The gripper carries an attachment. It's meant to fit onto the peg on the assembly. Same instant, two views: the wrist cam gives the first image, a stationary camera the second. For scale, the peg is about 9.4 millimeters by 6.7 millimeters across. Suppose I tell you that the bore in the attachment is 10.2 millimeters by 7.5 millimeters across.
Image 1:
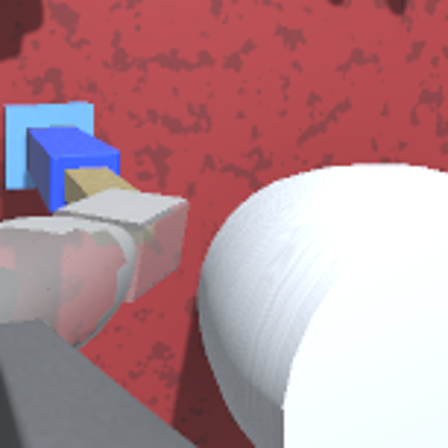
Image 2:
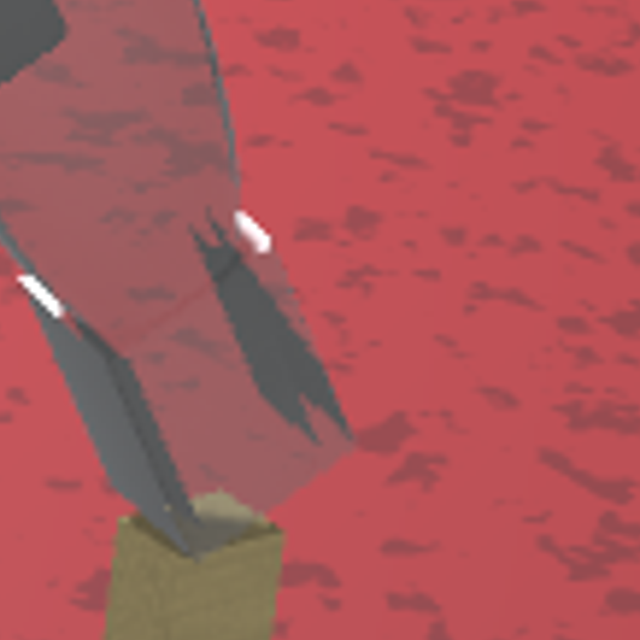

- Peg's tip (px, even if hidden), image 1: [125, 224]
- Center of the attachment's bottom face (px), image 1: [143, 227]
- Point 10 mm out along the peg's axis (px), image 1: [136, 235]
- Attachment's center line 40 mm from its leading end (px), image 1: [27, 289]
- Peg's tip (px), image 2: [201, 523]
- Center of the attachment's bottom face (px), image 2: [233, 465]
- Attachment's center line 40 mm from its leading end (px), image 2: [58, 57]
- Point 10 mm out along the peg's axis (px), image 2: [218, 392]
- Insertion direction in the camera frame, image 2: [-0.07, 0.95, 0.30]
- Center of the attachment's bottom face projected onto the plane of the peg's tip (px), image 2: [226, 517]
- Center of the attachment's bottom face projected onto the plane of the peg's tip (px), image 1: [139, 223]
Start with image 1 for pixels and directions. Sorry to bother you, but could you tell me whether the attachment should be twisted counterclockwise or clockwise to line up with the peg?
Counterclockwise
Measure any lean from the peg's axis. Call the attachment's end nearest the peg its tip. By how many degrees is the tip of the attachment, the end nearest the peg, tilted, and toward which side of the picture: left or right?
31° to the right
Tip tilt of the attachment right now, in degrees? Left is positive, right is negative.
-31°
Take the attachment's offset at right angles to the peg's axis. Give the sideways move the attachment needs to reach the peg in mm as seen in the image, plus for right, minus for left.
-2 mm
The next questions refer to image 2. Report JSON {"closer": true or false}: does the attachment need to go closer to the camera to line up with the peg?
{"closer": true}
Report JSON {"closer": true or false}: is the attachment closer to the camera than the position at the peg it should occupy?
{"closer": false}
